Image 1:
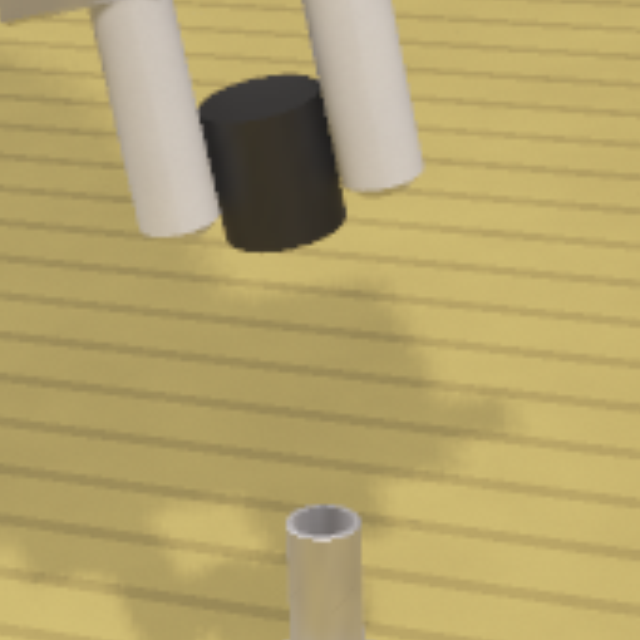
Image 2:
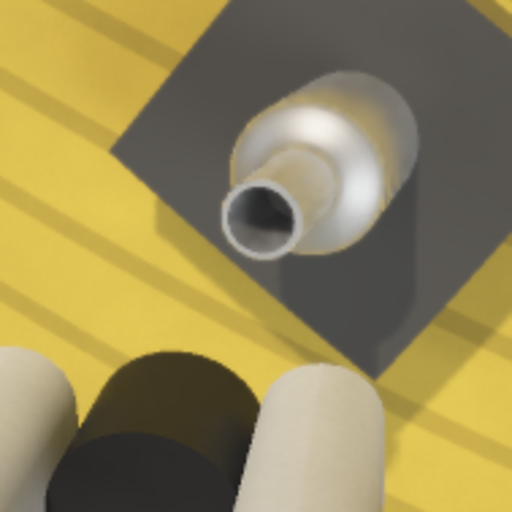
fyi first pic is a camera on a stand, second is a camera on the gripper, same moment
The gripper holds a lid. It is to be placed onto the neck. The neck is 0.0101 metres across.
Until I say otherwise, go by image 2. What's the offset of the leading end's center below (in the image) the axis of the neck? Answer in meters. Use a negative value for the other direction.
0.011

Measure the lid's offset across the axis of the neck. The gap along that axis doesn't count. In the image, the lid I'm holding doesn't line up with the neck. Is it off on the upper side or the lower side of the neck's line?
lower

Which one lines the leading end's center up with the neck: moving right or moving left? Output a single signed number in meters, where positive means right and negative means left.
-0.002

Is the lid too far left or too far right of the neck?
right
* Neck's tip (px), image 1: [323, 521]
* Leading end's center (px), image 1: [286, 228]
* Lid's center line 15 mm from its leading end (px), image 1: [264, 124]
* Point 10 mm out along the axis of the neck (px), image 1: [320, 455]
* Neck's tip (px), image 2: [260, 220]
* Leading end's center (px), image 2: [180, 429]
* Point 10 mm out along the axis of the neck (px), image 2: [237, 240]
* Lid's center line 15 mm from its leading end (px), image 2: [152, 500]
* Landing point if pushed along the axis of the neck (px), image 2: [281, 309]
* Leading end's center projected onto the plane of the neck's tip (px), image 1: [296, 485]

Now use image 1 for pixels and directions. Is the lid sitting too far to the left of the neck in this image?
Yes

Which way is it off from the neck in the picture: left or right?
Left

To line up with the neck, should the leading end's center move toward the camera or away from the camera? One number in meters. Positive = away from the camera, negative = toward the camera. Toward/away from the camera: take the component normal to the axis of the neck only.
-0.011

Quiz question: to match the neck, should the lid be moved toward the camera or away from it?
Toward it
